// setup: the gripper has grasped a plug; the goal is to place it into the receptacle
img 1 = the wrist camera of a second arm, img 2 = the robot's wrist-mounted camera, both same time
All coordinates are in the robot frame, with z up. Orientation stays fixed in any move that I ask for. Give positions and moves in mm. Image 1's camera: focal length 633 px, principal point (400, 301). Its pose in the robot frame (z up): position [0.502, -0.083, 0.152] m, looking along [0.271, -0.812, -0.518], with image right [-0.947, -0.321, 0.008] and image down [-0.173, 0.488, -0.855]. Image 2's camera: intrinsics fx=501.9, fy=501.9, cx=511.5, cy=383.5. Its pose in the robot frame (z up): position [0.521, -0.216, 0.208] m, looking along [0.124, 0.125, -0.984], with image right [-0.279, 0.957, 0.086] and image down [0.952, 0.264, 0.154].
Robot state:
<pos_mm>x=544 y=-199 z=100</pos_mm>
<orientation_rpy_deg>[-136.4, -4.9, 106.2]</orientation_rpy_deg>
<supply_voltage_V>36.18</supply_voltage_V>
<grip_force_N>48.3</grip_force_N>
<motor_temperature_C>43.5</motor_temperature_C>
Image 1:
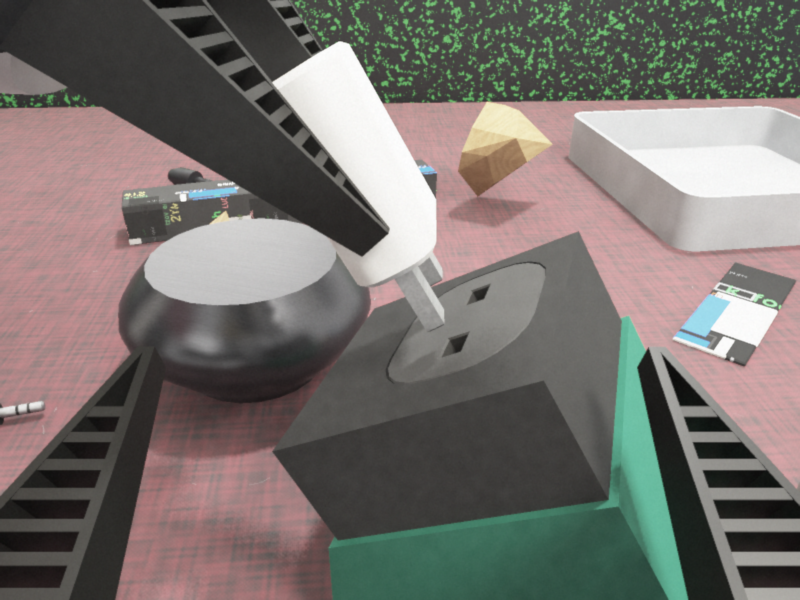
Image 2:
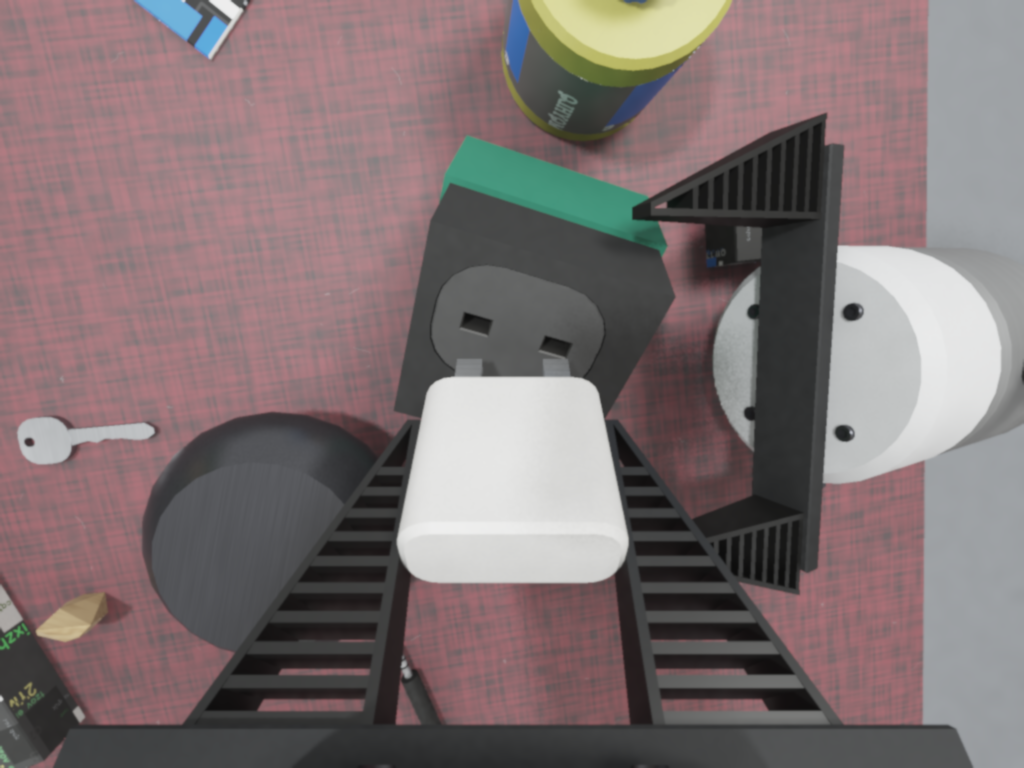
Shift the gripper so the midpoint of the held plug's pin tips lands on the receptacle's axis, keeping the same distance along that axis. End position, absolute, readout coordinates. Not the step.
x=541 y=-200 z=102
